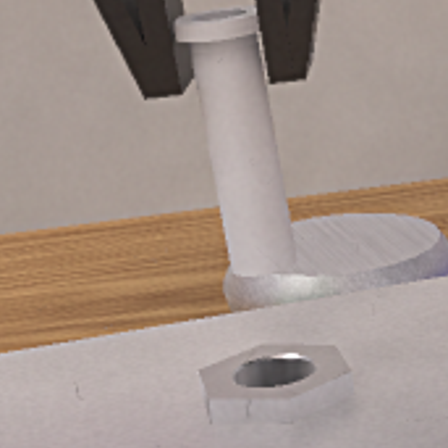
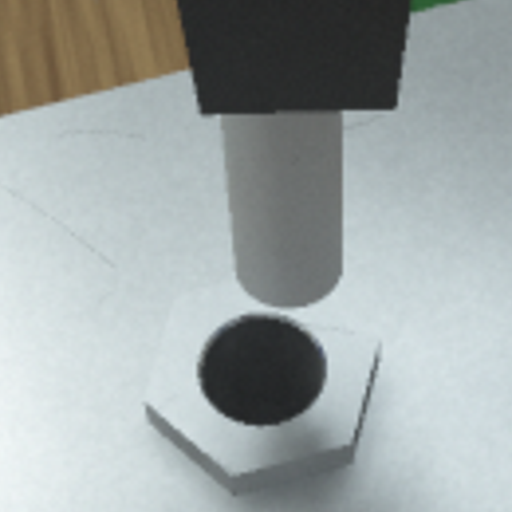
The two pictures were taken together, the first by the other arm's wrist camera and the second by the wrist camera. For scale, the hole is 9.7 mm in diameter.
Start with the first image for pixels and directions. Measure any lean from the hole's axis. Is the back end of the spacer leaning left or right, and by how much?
Left, 3°
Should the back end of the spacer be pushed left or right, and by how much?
Right, 3°
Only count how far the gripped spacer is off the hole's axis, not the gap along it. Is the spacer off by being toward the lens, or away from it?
Away from the lens, 2 mm.
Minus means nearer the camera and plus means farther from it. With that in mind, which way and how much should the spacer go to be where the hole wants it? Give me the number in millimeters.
-2 mm
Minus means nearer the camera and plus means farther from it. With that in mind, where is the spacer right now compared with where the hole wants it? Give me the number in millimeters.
+2 mm
